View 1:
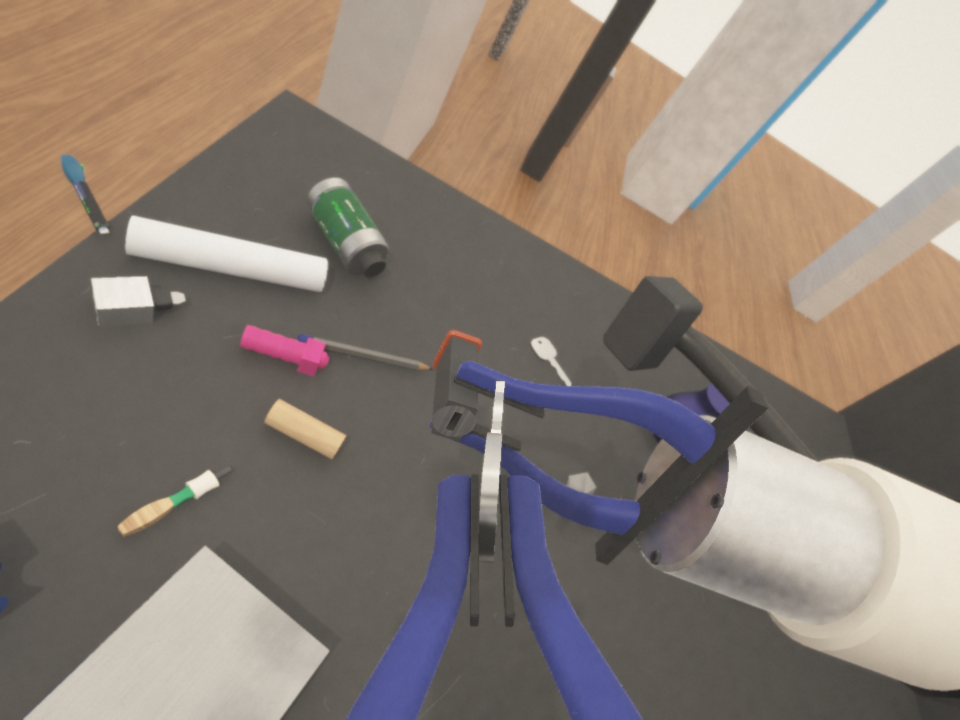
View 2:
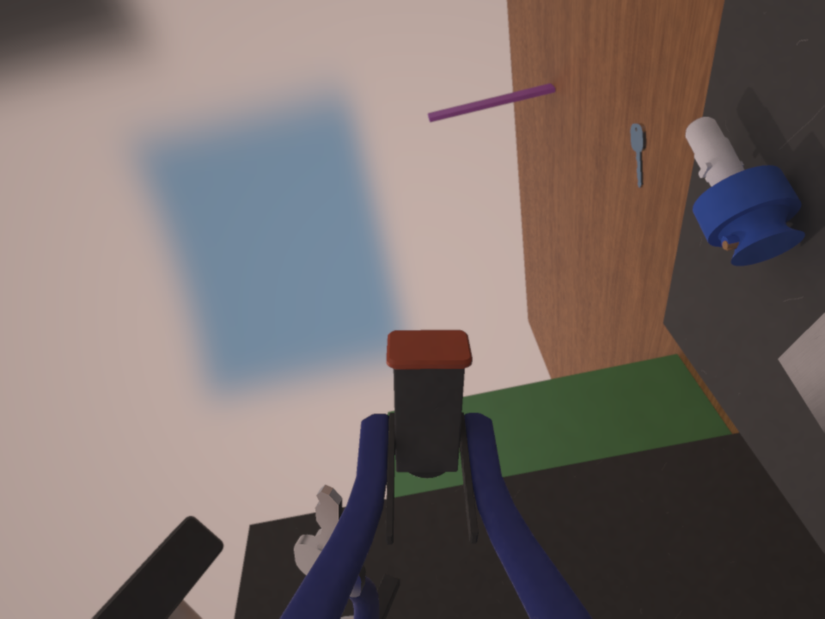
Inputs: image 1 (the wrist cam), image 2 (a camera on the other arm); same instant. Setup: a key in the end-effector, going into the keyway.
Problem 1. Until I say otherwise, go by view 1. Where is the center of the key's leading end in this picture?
[500, 383]
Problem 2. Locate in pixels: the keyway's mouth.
[454, 421]
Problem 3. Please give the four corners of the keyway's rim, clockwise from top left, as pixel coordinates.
[455, 411], [462, 414], [452, 431], [445, 428]
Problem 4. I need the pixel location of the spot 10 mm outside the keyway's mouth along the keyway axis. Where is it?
[453, 444]
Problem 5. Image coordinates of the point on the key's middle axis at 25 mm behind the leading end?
[495, 438]
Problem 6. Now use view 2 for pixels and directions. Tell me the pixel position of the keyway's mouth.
[426, 456]
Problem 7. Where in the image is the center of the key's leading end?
[327, 489]
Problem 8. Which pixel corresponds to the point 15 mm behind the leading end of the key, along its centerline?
[328, 518]
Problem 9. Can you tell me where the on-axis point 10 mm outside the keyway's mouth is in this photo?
[425, 482]
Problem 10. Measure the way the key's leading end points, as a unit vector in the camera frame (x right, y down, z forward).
[0.09, -0.78, -0.62]
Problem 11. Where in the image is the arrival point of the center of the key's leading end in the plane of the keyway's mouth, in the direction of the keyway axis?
[324, 469]
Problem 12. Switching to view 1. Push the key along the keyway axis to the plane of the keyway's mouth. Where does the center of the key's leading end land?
[499, 366]
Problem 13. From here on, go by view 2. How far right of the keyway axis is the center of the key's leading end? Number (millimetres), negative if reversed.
-26.7
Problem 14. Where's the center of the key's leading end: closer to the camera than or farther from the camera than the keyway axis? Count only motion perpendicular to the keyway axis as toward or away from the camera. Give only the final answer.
closer
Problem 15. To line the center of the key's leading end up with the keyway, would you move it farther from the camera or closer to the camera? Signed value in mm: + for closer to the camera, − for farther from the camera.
-1.5
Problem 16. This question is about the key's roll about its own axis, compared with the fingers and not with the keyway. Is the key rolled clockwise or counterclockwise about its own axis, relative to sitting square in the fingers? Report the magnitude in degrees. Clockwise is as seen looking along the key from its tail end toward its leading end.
0.3° clockwise
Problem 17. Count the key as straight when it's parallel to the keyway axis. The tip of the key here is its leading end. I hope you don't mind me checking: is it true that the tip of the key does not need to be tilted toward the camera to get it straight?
Yes
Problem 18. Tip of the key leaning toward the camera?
Yes
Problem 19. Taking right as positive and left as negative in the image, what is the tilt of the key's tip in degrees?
4.3°
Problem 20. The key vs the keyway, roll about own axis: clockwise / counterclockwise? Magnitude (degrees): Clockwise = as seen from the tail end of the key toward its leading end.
22.3° counterclockwise
